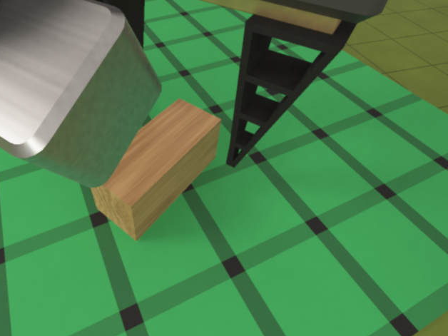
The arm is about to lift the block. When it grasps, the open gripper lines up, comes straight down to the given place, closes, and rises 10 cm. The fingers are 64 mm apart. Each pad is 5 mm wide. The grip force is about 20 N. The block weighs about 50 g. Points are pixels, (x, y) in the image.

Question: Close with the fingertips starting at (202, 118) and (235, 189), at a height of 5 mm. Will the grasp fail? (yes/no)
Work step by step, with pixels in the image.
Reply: Way in: clear.
The fingers overlap it by 29 mm from their tips.
They only catch its edge, so the first finger pushes it aside.
Answer: yes
